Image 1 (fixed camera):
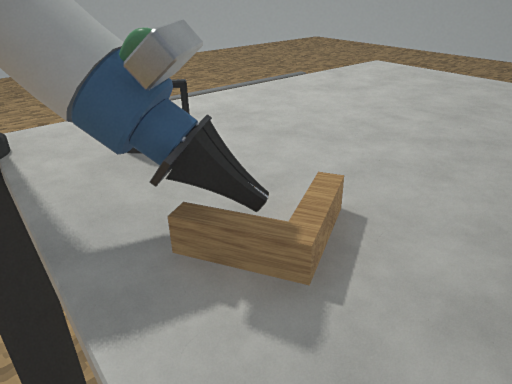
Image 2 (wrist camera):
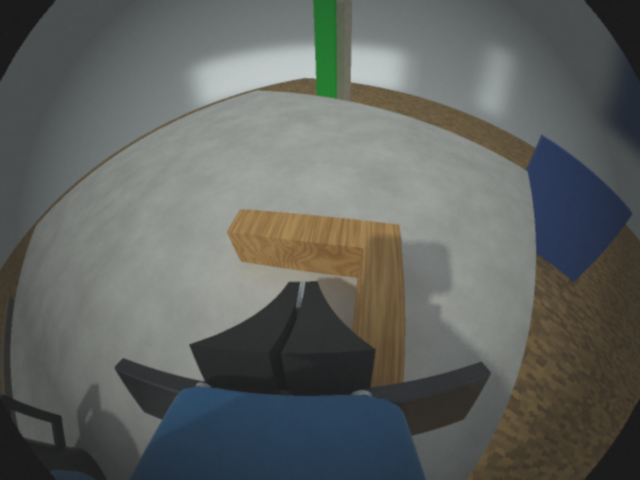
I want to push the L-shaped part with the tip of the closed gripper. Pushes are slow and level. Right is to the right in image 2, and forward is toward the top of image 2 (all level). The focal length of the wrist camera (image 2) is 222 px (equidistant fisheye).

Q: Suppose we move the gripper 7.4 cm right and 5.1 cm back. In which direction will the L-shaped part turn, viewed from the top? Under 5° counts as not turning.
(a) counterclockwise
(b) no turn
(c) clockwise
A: a

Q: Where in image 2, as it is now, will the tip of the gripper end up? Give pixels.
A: (450, 370)

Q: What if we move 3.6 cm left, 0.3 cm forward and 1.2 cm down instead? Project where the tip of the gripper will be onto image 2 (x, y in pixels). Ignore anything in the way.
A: (248, 296)

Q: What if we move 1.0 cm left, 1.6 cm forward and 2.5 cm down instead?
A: (292, 288)

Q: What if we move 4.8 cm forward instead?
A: (306, 228)

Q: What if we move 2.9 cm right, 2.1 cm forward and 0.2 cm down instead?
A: (353, 262)

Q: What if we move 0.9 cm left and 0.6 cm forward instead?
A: (288, 282)

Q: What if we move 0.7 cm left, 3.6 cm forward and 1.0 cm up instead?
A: (292, 231)

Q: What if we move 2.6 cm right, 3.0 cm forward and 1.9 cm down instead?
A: (345, 265)
